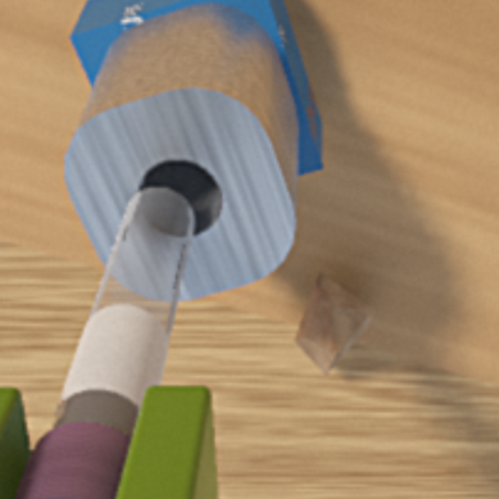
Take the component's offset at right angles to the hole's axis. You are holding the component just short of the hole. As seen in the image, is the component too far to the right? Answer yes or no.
No
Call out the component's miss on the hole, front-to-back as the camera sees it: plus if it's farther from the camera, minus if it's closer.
+3.2 mm
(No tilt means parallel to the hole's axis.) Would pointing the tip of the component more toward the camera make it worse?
No
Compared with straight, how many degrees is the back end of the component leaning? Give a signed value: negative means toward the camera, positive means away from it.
-4°
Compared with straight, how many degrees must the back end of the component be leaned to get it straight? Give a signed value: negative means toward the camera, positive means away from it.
+4°
